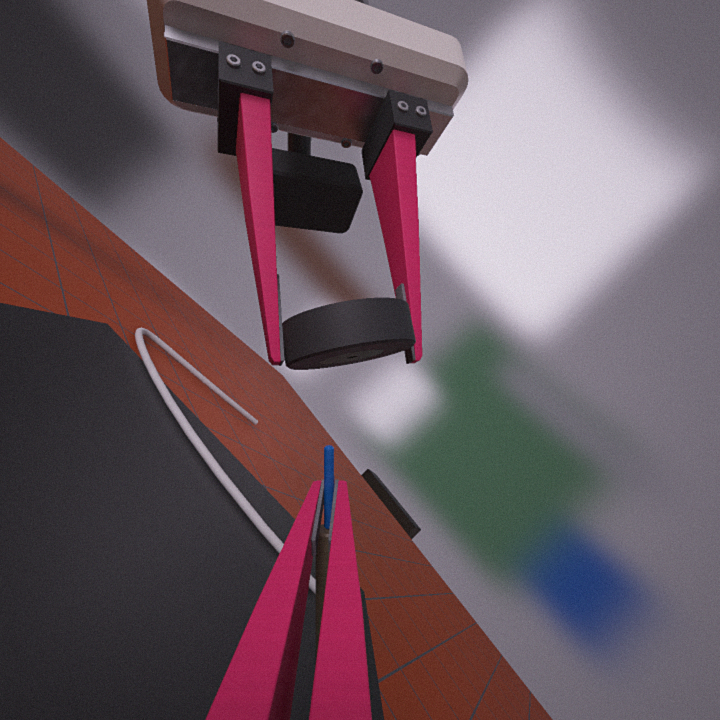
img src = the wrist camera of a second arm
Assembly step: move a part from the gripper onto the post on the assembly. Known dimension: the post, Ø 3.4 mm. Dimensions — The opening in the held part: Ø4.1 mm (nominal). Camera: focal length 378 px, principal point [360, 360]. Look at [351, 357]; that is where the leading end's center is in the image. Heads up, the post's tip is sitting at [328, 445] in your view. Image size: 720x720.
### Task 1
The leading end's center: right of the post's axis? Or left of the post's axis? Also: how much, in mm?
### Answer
8 mm right
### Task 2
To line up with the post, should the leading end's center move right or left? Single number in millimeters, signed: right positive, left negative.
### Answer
-8
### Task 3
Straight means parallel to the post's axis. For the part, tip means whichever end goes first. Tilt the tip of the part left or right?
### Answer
Left
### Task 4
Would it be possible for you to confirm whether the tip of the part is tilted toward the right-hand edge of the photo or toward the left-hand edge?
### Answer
It is tilted toward the right-hand edge.
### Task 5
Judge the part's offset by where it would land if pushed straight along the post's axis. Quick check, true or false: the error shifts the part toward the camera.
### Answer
False
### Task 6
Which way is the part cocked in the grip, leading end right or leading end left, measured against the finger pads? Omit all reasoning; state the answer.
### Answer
right
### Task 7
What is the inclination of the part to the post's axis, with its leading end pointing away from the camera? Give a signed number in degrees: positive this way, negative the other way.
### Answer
-8
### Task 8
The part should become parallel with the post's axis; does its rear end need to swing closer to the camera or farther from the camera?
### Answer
closer
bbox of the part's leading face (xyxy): [286, 341, 416, 370]
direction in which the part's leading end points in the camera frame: [0.19, 0.98, -0.11]
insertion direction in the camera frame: [0.00, 1.00, 0.02]
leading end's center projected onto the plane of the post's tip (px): [351, 443]
